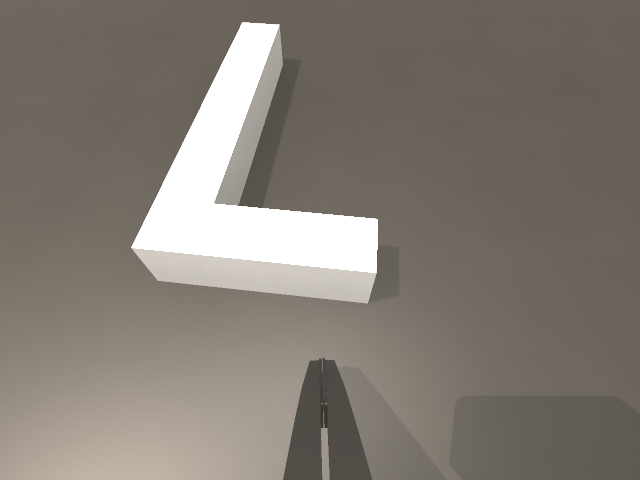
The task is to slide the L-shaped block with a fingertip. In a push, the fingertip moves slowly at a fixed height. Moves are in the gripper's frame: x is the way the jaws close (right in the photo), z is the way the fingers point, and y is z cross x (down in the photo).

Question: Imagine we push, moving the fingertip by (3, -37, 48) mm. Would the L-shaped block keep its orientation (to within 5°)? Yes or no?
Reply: No

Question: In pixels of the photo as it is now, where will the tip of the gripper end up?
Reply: (324, 214)

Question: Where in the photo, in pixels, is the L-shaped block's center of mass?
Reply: (244, 156)

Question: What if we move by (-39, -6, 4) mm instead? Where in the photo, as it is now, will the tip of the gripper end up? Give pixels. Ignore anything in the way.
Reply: (197, 346)

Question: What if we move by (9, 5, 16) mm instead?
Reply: (347, 351)

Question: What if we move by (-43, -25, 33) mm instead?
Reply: (205, 257)
